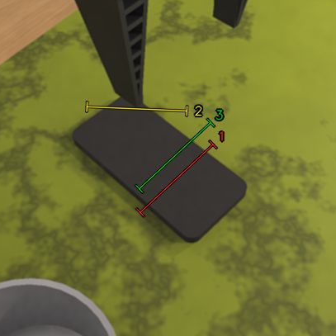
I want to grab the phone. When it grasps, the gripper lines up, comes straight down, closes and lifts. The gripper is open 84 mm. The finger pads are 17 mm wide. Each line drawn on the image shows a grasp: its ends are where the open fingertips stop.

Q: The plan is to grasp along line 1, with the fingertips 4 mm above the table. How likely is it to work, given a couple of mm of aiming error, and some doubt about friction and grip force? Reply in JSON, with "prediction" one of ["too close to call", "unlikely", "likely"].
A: {"prediction": "likely"}
